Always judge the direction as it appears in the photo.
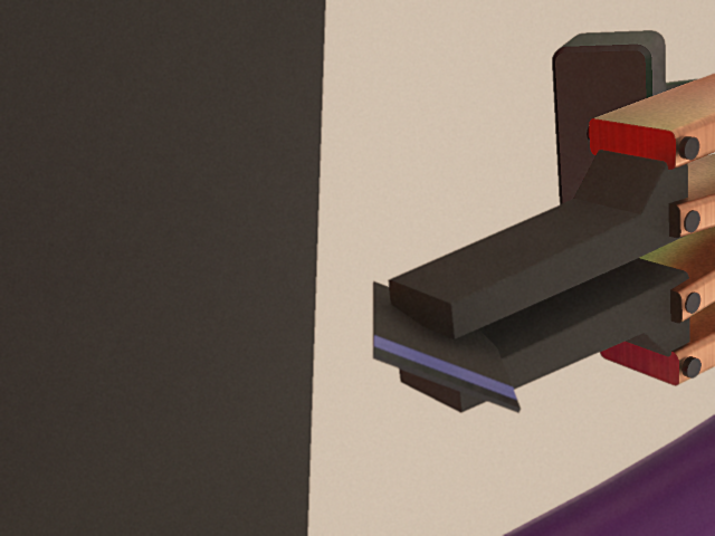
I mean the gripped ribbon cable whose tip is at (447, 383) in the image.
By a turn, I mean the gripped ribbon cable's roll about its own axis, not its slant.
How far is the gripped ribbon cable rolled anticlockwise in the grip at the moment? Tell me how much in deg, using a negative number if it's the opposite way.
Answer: -28
